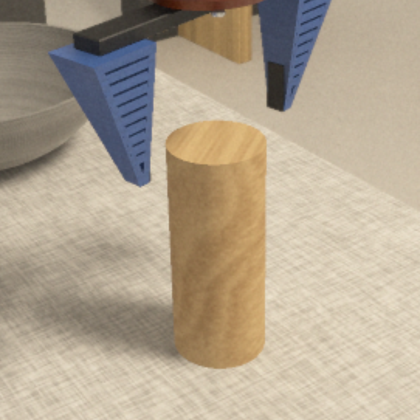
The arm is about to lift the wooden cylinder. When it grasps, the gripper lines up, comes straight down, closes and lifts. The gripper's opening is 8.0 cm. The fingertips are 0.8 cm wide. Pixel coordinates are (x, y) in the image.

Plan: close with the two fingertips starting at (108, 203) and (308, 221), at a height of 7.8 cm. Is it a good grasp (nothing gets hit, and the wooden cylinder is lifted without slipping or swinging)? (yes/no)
no
